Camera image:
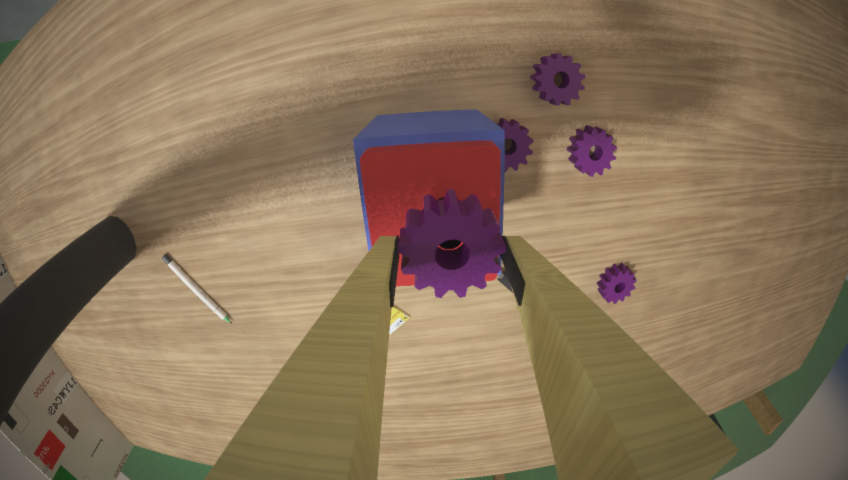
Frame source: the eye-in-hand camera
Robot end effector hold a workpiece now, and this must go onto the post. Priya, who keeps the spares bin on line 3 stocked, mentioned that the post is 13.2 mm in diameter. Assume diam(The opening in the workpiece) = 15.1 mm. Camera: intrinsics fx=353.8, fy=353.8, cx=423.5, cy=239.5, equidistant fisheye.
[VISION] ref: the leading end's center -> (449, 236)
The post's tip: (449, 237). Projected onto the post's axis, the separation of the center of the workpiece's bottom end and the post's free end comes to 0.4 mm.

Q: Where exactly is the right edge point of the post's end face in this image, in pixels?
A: (463, 235)
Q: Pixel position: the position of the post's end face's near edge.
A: (447, 224)
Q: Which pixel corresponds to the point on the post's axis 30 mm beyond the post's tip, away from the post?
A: (454, 271)
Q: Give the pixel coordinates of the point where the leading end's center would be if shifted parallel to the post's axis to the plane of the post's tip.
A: (449, 235)
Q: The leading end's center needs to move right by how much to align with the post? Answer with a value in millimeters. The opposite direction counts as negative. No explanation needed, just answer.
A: -0.2
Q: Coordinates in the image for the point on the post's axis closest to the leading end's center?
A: (449, 237)
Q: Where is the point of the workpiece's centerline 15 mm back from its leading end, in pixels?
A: (451, 251)
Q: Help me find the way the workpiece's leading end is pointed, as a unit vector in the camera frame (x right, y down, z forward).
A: [-0.01, -0.46, 0.89]
